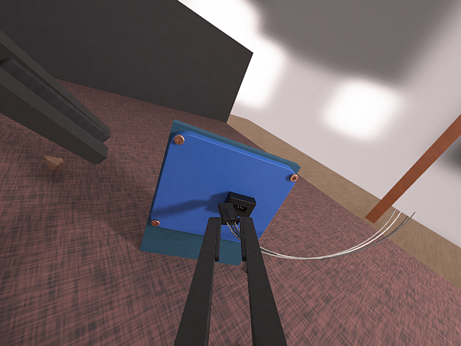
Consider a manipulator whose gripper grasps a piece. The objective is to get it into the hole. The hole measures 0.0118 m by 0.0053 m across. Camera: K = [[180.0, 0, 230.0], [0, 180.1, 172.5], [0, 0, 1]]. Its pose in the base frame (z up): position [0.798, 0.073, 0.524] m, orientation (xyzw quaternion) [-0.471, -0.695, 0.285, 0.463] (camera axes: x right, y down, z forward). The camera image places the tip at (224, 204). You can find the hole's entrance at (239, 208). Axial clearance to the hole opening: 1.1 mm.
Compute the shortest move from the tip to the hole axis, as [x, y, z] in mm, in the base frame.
[-3.5, 13.2, -1.0]

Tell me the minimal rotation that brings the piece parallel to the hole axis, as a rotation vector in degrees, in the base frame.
[0, -1, -10]

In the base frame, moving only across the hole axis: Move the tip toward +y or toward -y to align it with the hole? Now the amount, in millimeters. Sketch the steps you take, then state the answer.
Move to the right ≈ 11.1 mm, along [-0.22, 0.83, 0.52]
Move further from the camera ≈ 7.9 mm, along [-0.13, 0.50, -0.86]
y: 11.1 × 0.83 + 7.9 × 0.5 = 13.2 mm
So: 13.2 mm +y

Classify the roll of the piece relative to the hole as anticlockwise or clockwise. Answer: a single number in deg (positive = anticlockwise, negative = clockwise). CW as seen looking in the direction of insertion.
+6

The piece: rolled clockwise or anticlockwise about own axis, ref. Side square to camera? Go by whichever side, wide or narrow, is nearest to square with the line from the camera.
Clockwise

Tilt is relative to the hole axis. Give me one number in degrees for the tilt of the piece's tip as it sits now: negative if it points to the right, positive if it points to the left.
+8°

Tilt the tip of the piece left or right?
Right

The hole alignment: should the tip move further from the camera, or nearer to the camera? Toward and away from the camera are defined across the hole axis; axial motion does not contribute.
Further

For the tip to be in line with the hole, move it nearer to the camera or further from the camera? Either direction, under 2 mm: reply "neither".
Further

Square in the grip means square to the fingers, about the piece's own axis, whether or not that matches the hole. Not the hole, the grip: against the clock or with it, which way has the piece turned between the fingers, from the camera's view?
with

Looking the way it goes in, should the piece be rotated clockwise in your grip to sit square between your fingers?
No

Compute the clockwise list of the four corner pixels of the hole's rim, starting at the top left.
(234, 204), (247, 207), (244, 212), (231, 209)

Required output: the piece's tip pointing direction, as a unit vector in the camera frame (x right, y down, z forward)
[-0.27, -0.53, 0.80]

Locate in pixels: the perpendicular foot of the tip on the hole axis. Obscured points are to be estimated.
(239, 209)

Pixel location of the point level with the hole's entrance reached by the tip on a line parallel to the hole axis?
(224, 203)

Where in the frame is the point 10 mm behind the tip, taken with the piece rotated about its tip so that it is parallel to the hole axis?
(225, 213)
